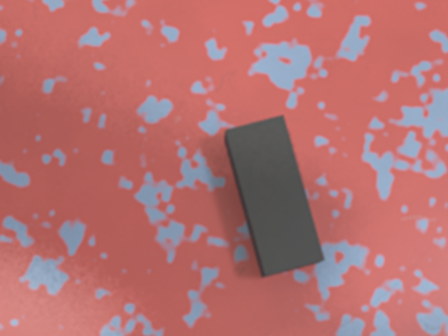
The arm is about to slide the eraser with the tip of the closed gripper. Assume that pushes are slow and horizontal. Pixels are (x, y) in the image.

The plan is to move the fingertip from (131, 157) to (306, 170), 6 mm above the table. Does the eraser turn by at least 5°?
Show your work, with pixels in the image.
In the image, it goes mostly right.
The center of mass is at (272, 198).
The push's line passes above the center of mass.
Pushing right, above the center of mass, turns it clockwise.
Answer: Yes.
